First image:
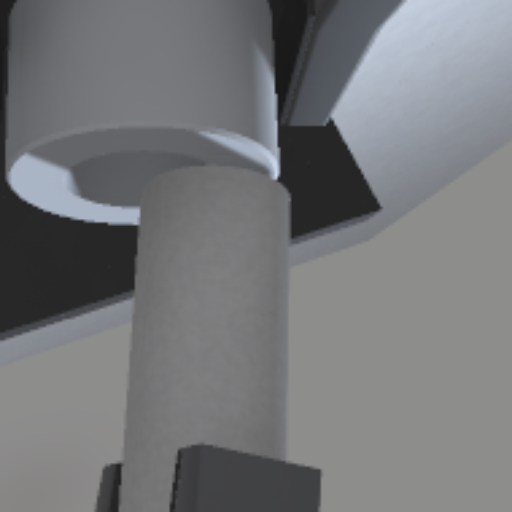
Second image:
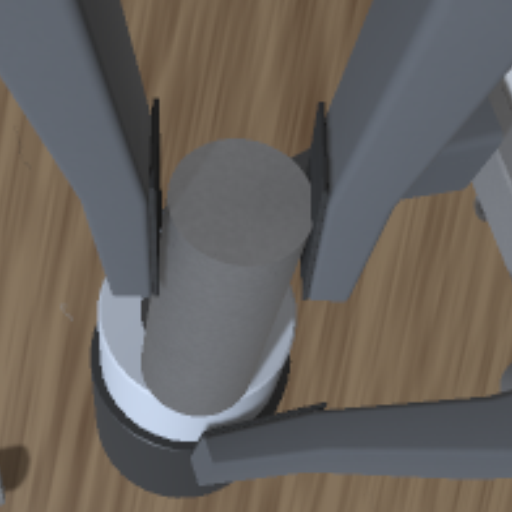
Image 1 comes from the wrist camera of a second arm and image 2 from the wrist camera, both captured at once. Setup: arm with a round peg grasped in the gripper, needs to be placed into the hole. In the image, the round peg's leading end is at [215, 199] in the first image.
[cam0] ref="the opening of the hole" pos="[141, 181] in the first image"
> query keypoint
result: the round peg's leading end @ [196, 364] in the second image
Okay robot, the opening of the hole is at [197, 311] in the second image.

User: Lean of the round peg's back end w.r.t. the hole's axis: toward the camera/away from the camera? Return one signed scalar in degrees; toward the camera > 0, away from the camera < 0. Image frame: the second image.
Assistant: -6
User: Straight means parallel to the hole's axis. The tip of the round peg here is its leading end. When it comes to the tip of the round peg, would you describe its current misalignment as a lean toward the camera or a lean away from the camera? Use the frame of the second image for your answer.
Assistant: Toward
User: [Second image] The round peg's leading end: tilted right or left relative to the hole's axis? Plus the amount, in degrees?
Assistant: Left, 2°
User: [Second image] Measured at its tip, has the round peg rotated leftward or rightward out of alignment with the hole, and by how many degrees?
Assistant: Leftward, 2°
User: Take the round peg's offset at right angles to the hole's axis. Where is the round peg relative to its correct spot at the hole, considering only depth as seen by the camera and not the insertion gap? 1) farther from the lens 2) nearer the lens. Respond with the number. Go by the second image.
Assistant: 2
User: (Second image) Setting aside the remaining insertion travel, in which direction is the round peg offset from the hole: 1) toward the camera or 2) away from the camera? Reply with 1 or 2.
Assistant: 1
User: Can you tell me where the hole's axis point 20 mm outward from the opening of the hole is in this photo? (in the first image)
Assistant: [143, 387]
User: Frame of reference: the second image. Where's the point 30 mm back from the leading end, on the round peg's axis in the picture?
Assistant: [230, 241]
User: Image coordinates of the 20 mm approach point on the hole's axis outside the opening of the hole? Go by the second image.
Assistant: [208, 244]
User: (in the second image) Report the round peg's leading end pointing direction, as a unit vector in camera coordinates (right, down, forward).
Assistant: [-0.10, 0.38, 0.92]
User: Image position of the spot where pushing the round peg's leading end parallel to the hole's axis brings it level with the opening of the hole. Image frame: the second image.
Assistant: [196, 366]
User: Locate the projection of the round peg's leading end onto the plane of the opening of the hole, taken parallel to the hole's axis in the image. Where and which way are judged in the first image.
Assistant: [214, 190]
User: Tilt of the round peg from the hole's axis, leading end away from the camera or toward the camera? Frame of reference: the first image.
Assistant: Away
